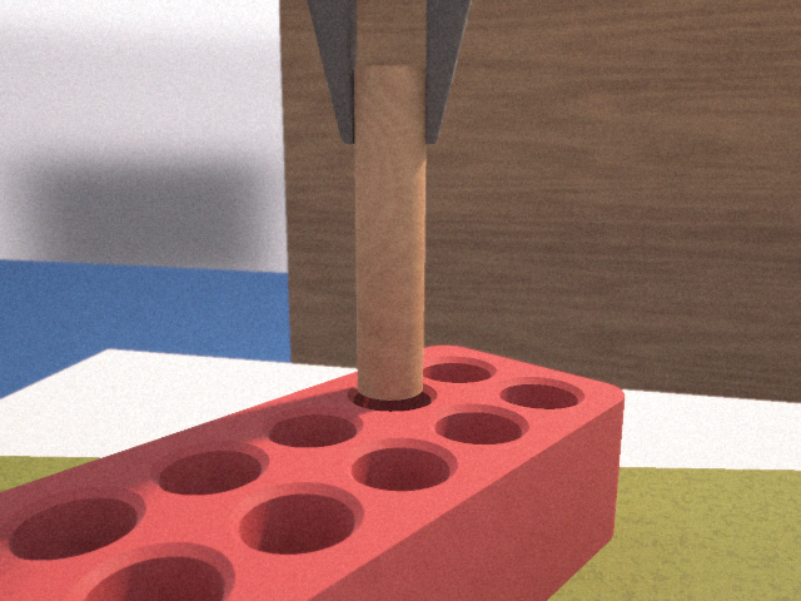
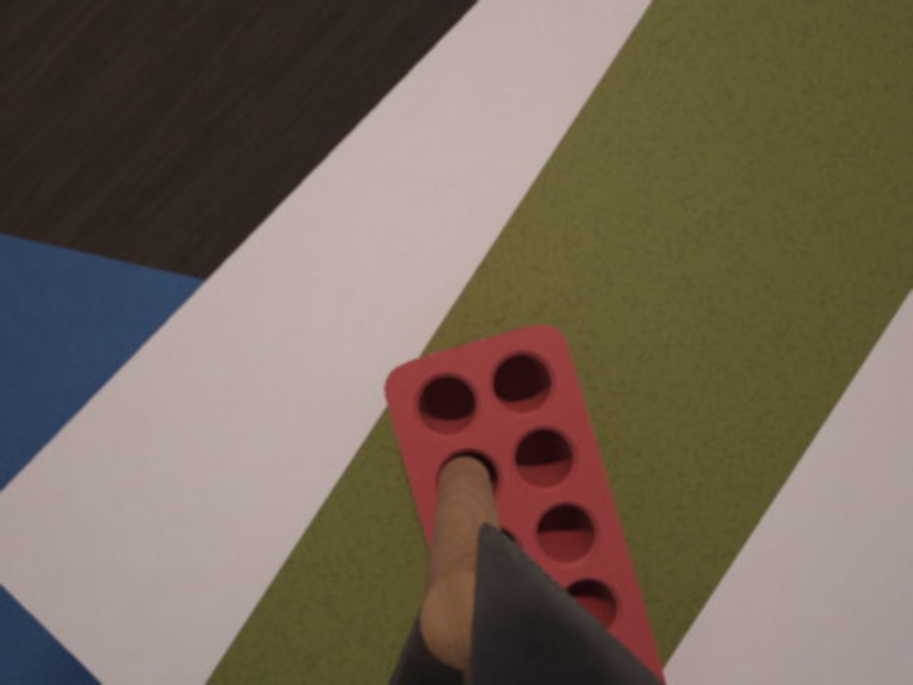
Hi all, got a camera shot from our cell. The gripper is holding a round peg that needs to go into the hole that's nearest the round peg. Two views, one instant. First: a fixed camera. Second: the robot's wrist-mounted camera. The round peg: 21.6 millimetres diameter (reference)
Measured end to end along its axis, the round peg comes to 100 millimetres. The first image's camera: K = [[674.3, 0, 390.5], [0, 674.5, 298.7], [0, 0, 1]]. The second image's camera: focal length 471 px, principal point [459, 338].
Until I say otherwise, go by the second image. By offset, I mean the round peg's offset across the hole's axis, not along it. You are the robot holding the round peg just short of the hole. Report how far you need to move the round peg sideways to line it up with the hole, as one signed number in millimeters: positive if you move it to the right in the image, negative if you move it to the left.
+1.9 mm
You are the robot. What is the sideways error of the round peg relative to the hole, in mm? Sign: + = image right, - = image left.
-1.9 mm
